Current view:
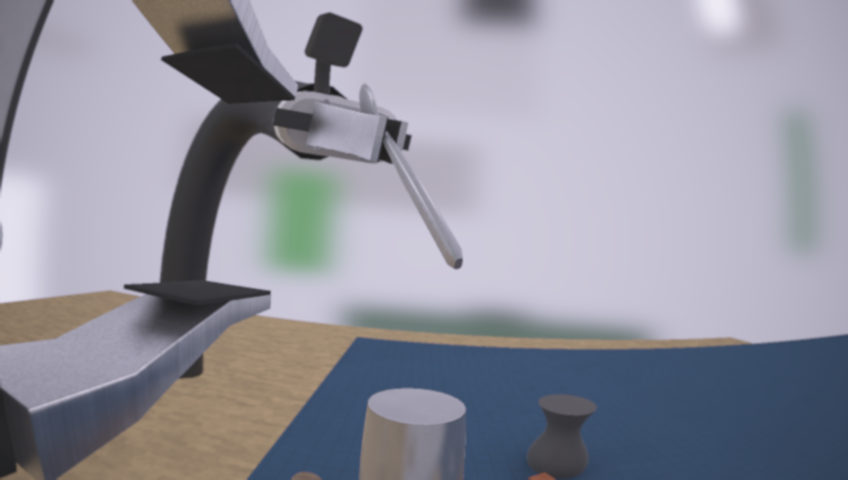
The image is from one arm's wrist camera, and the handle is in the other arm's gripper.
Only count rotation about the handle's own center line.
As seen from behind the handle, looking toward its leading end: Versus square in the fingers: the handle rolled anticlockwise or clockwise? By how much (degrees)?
20° clockwise
